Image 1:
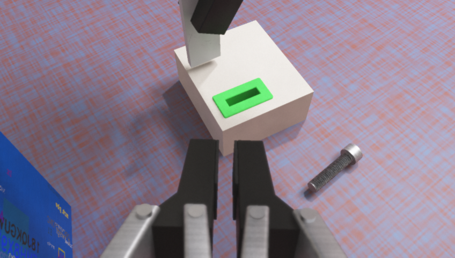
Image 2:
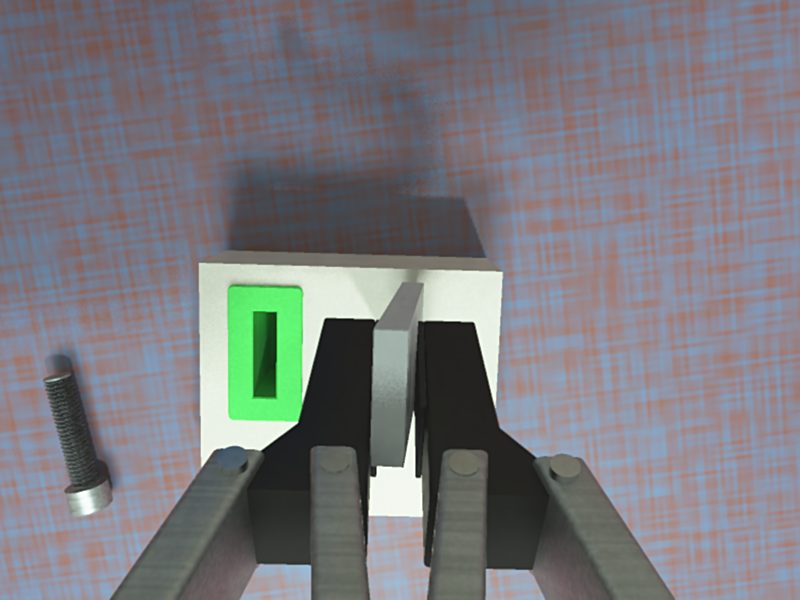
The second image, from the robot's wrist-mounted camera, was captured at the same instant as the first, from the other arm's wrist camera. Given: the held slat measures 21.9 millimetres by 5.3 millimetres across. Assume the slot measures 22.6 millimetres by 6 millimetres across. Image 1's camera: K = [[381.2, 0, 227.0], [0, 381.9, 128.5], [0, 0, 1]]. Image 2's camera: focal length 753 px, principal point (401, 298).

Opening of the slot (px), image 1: (242, 96)
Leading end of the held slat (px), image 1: (204, 59)
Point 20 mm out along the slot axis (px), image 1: (243, 75)
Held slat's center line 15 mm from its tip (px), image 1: (203, 44)
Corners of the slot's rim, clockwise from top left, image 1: (224, 99), (255, 86), (260, 93), (229, 106)
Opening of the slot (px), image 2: (264, 355)
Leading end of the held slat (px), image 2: (411, 326)
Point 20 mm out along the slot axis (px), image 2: (250, 375)
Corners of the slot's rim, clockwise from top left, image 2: (252, 311), (276, 311), (276, 398), (252, 397)
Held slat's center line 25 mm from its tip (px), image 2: (406, 344)
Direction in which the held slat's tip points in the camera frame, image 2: [0.06, -0.12, 0.99]
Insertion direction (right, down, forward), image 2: [-0.01, -0.16, 0.99]
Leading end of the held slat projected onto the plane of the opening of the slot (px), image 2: (411, 323)
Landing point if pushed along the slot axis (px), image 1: (204, 63)
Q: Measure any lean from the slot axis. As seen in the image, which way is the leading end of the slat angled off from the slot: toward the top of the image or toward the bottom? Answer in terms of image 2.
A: bottom
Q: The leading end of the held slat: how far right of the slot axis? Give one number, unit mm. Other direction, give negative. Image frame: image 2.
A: 37.4
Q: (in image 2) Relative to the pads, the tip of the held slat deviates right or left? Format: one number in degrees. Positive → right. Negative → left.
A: 5
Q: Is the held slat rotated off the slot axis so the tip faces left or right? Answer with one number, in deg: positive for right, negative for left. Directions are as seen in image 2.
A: 4
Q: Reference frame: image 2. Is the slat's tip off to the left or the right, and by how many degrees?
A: The right, 4°
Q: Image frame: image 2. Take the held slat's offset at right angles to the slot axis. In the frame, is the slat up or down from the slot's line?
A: It's up from the line in the frame.
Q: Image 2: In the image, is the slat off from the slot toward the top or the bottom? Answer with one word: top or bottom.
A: top
